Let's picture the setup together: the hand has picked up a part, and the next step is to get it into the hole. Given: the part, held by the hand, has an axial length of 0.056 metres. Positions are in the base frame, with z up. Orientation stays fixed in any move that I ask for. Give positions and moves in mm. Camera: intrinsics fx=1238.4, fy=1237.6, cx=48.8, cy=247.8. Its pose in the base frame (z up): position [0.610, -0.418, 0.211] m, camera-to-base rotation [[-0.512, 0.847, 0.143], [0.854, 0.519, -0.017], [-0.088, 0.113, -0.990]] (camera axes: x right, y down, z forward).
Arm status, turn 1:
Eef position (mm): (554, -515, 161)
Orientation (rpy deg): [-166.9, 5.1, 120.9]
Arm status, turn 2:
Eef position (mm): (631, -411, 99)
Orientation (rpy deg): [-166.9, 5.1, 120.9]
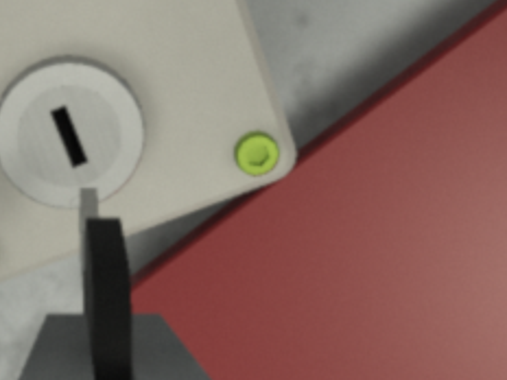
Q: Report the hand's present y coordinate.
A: -411
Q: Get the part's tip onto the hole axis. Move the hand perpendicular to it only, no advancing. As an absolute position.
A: (629, -415, 100)
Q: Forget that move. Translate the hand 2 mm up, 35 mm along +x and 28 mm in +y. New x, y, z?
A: (666, -383, 101)
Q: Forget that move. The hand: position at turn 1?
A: (554, -515, 161)
